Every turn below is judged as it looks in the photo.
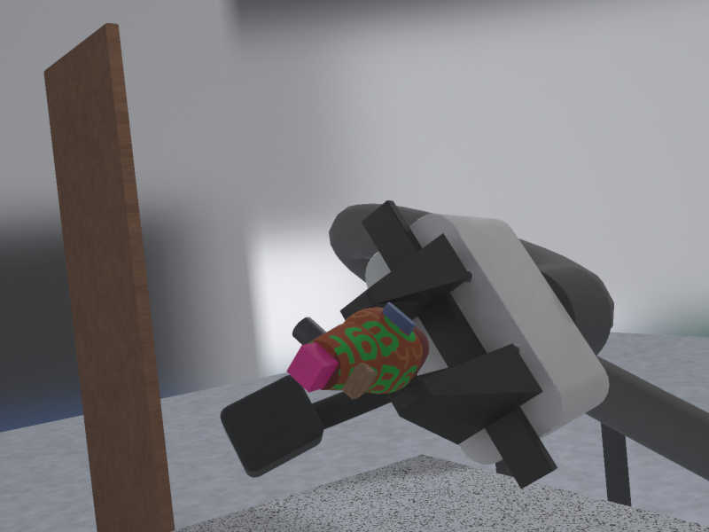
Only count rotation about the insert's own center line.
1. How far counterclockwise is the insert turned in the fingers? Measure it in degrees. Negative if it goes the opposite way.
19.9
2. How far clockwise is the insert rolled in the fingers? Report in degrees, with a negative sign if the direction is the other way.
-19.9
